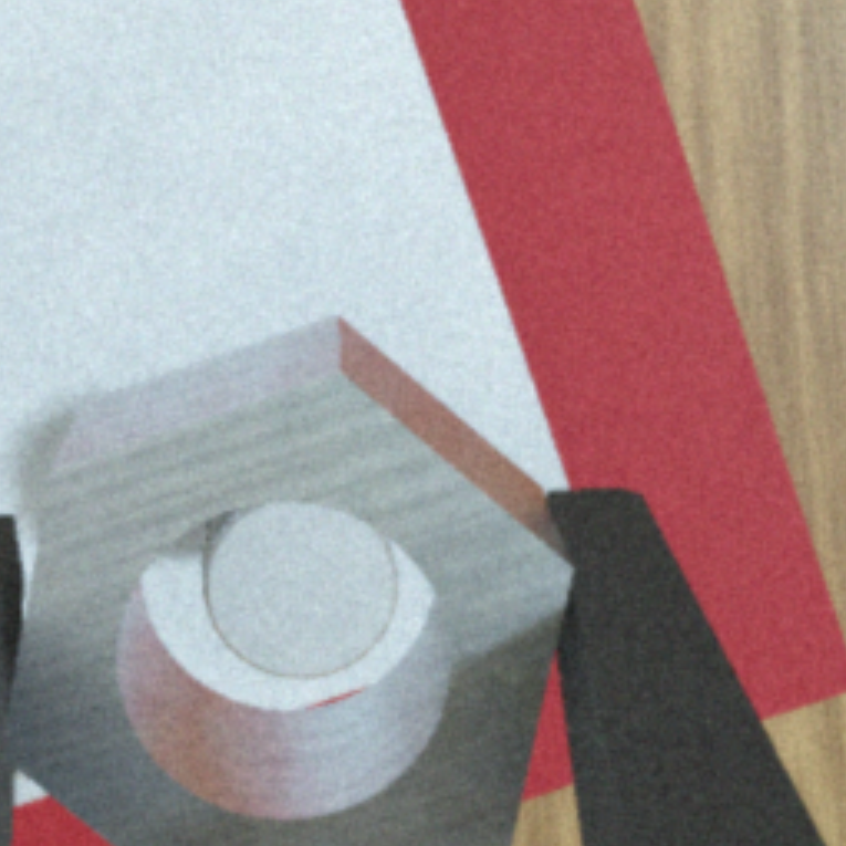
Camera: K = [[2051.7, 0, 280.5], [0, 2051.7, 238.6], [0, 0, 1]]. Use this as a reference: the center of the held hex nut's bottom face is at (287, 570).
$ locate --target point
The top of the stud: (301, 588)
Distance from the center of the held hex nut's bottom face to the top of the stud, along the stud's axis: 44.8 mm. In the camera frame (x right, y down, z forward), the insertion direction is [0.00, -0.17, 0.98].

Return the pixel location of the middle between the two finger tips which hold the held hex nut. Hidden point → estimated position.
(282, 531)

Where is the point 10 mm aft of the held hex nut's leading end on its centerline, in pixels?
(284, 636)

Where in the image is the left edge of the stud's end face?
(208, 590)

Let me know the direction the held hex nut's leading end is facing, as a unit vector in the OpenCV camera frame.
[0.02, -0.17, 0.98]

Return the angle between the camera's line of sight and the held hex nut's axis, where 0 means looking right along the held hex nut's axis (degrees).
19

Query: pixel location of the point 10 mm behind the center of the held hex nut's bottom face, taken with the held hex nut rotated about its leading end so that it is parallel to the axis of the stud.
(288, 636)

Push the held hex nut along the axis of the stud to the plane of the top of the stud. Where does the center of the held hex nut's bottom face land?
(284, 376)

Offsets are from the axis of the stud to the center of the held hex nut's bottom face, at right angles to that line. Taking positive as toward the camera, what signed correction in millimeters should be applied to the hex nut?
-17.0 mm

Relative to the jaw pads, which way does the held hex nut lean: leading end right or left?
right
